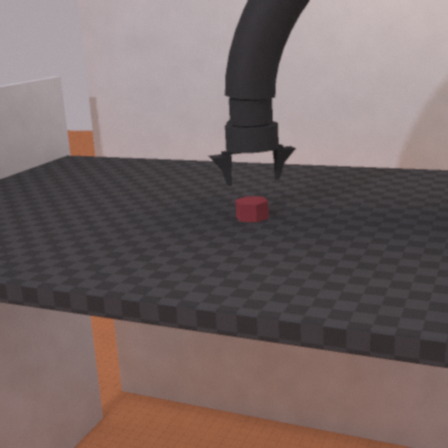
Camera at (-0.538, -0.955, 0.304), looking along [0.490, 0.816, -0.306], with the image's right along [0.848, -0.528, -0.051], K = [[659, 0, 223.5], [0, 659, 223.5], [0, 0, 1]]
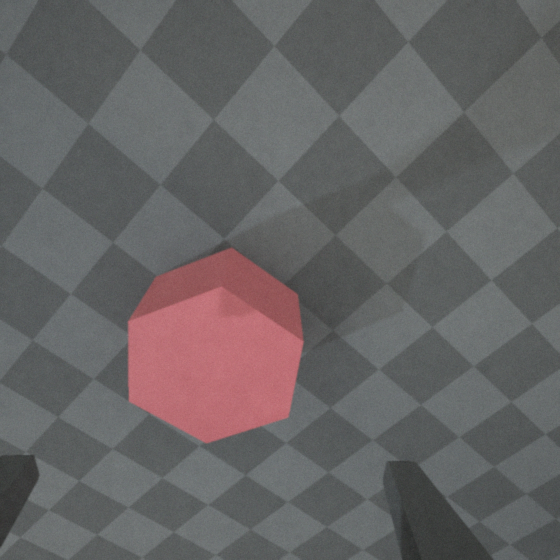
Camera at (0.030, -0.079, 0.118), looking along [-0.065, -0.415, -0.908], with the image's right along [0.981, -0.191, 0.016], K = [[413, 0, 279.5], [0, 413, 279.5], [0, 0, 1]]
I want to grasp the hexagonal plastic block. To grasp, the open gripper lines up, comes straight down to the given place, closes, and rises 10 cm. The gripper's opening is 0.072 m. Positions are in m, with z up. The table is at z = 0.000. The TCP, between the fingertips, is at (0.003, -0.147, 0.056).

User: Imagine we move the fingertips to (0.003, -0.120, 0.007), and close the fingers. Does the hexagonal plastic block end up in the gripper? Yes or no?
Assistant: No

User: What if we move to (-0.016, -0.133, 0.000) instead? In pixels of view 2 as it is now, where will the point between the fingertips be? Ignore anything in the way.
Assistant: (166, 301)

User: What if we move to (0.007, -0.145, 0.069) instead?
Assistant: (222, 516)

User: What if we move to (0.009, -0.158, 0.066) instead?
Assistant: (249, 541)

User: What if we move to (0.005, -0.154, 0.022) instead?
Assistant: (241, 386)

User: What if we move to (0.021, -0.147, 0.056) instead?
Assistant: (296, 454)

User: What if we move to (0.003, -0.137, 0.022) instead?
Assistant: (219, 338)
